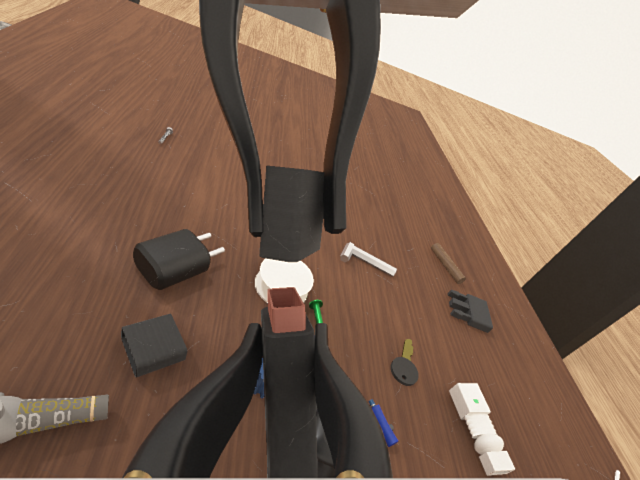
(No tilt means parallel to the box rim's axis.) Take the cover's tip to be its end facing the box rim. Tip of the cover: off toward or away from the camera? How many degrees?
Away, 3°
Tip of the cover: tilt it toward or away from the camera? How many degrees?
Toward, 3°
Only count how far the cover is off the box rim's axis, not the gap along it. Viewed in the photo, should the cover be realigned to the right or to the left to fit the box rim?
Left
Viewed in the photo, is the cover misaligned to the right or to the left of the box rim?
Right
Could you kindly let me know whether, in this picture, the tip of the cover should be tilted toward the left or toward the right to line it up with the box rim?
The tip should be tilted toward the right.
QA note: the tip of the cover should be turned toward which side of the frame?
Right
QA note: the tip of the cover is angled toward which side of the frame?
Left
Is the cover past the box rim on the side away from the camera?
Yes
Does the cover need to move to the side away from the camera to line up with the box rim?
No
